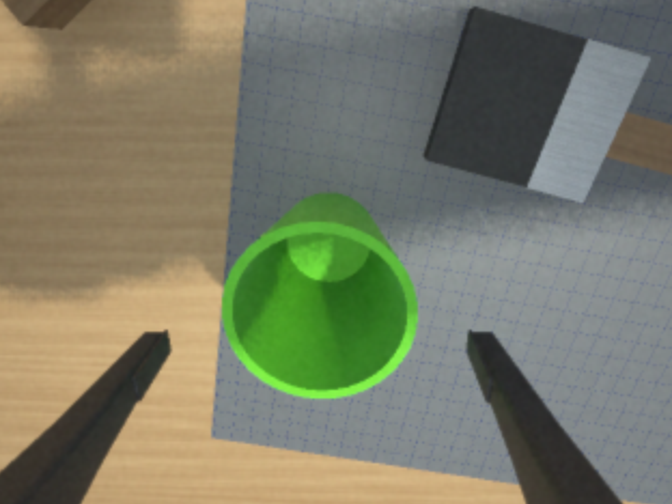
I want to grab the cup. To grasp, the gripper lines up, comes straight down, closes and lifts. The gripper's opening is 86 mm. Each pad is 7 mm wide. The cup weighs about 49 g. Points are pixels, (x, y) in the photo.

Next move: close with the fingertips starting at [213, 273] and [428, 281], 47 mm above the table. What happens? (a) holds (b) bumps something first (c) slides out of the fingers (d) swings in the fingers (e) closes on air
a
